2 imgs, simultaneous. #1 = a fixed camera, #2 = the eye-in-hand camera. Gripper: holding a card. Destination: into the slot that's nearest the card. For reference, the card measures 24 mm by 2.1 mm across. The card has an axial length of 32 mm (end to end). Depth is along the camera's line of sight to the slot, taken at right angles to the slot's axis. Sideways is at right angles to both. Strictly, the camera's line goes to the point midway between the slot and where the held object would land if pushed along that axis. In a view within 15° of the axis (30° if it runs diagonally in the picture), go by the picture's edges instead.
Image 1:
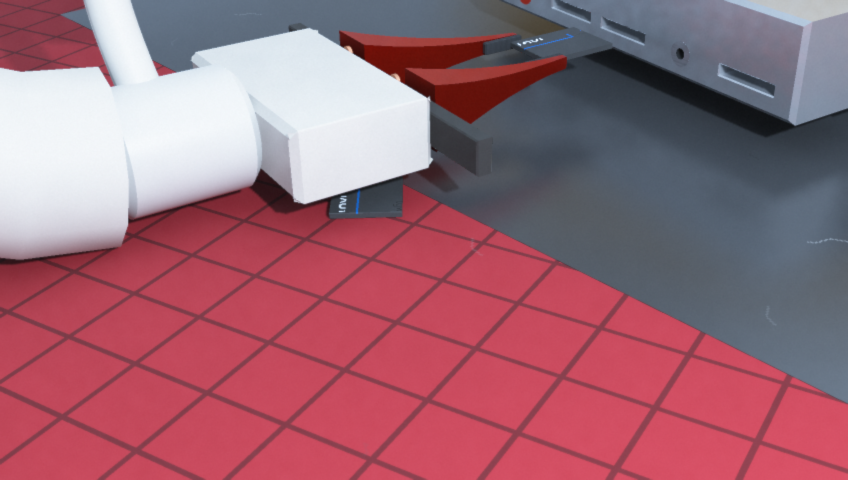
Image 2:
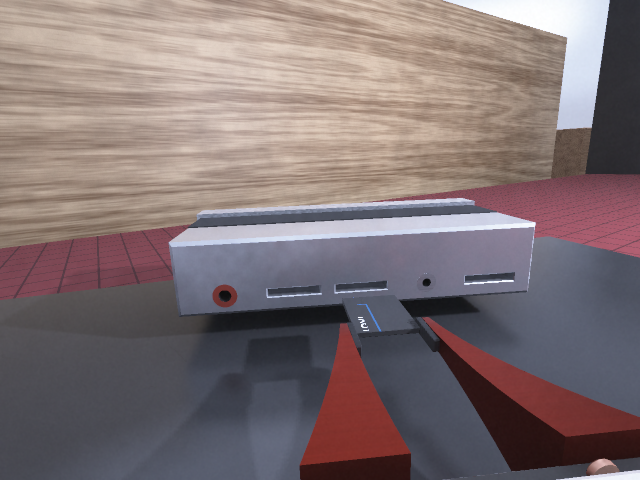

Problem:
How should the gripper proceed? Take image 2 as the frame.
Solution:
It's lined up and straight, so slide it straight in.
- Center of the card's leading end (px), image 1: (593, 37)
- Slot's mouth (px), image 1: (622, 30)
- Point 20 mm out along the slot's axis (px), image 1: (583, 40)
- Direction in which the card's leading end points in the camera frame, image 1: [0.85, -0.28, 0.45]
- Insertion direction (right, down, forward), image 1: [0.85, -0.28, 0.45]
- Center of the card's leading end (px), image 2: (368, 298)
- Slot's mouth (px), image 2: (361, 286)
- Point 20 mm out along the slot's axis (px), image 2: (370, 303)
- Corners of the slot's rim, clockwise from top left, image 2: (335, 284), (387, 281), (386, 288), (335, 292)
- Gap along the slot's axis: 15.3 mm
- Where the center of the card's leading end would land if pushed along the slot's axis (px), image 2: (361, 286)
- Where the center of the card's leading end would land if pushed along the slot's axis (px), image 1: (622, 30)
